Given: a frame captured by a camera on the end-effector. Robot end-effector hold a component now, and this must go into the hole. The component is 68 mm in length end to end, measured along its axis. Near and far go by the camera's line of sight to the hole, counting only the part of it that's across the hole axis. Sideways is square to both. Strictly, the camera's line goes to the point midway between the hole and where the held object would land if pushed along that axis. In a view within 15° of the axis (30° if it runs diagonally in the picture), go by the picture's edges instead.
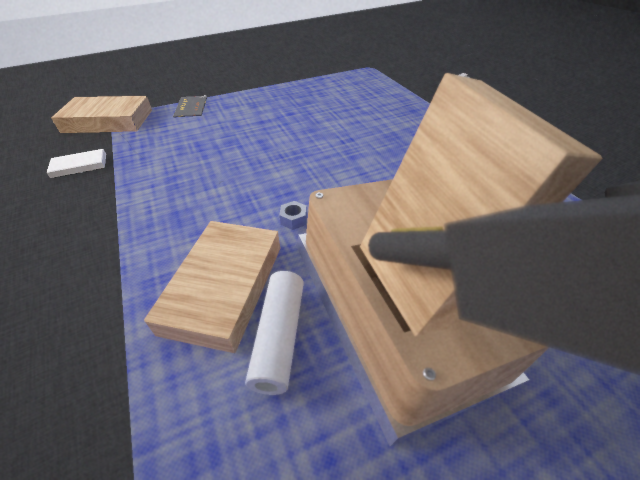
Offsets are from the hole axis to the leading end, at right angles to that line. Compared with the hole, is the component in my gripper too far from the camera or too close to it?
It's too close to the camera.

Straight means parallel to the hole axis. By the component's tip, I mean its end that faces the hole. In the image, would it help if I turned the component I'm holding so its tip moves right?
Yes

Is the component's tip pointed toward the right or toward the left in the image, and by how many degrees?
Toward the left, 9°

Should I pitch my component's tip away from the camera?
Yes.

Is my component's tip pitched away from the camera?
No.

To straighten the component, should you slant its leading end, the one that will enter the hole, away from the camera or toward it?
away
